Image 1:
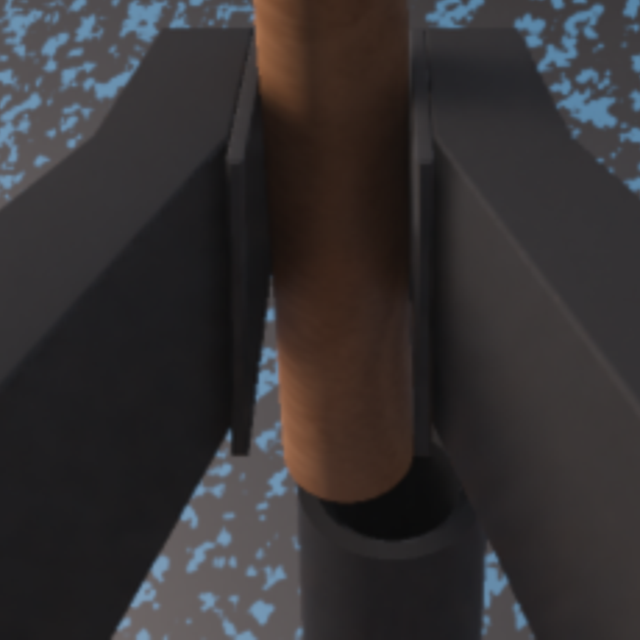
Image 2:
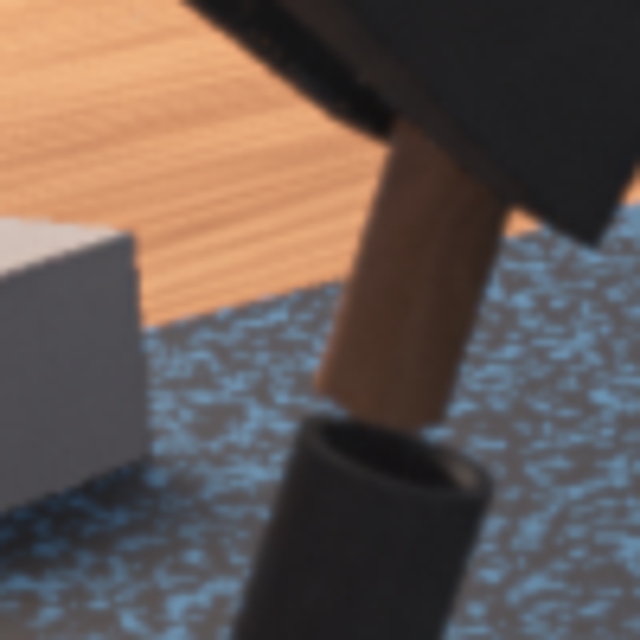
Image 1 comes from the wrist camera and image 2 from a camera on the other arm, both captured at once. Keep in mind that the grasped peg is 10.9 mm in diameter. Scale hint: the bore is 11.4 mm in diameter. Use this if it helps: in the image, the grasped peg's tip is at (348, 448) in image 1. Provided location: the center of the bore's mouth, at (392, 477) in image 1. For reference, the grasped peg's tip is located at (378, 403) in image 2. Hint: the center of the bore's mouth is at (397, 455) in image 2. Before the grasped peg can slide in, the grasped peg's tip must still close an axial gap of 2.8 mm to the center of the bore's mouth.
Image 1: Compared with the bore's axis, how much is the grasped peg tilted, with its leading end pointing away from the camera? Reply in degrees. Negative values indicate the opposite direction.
-0.1
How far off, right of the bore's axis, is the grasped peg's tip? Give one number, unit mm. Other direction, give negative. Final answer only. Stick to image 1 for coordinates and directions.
-4
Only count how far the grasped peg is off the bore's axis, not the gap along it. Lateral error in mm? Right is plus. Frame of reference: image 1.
-4 mm
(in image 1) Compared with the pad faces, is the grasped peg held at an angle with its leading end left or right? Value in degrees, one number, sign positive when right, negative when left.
0.9
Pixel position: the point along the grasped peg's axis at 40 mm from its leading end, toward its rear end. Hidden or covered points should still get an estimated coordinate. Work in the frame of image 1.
(334, 83)
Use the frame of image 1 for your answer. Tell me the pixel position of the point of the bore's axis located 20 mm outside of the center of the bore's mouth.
(393, 311)
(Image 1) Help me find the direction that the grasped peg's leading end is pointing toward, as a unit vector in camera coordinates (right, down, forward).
[0.02, 0.83, 0.56]
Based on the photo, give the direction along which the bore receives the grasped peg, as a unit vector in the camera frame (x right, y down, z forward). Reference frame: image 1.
[0.00, 0.83, 0.56]
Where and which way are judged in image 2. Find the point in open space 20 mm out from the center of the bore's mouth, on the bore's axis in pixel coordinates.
(476, 218)
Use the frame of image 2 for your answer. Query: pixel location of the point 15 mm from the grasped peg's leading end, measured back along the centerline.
(435, 226)
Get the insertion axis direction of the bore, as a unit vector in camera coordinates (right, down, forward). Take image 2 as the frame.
[-0.32, 0.94, 0.13]
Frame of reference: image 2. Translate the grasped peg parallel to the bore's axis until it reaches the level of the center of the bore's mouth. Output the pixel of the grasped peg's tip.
(367, 435)
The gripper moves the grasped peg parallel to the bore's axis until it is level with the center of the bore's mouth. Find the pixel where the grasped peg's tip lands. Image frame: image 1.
(348, 470)
